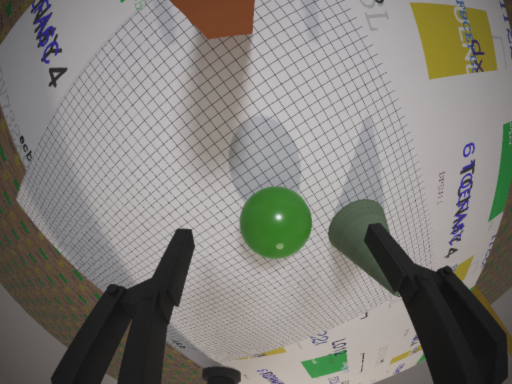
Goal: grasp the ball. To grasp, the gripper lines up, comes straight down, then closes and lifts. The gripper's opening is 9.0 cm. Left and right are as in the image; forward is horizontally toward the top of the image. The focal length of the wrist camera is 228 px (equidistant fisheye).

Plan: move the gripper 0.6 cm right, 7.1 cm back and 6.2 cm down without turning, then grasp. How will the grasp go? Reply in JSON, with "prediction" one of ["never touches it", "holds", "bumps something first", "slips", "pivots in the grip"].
{"prediction": "never touches it"}
